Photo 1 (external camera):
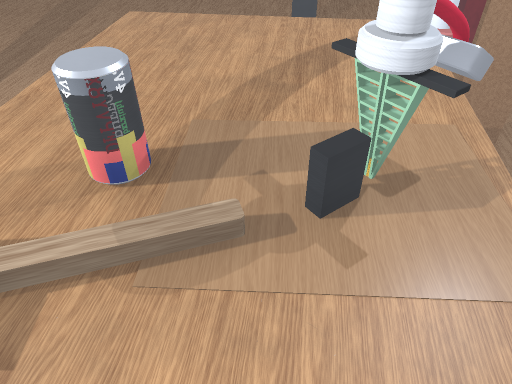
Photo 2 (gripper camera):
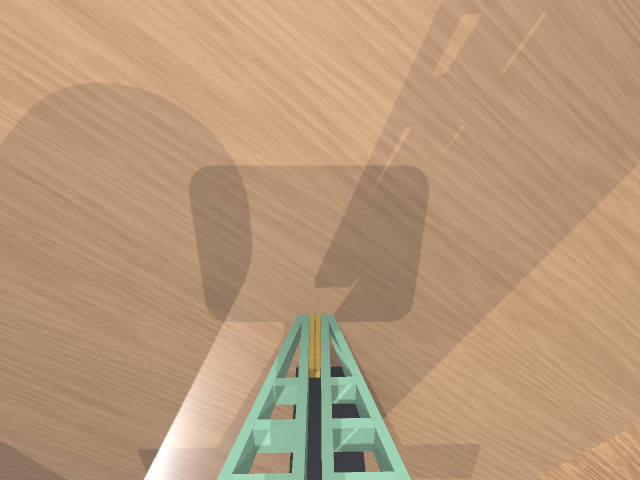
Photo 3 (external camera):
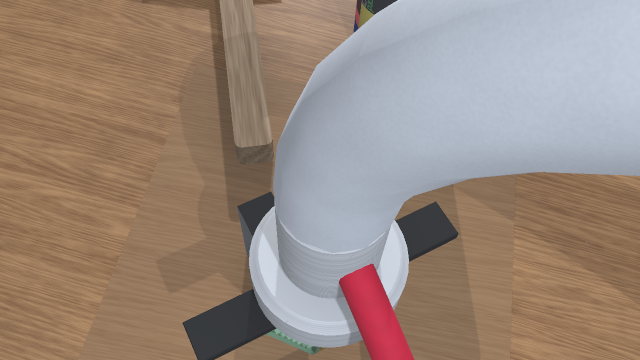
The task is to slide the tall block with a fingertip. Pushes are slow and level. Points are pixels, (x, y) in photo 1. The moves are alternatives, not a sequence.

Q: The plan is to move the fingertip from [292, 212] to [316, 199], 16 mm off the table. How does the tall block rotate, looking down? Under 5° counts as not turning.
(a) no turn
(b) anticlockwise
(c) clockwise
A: a

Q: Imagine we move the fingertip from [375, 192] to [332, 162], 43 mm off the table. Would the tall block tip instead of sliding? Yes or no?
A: Yes
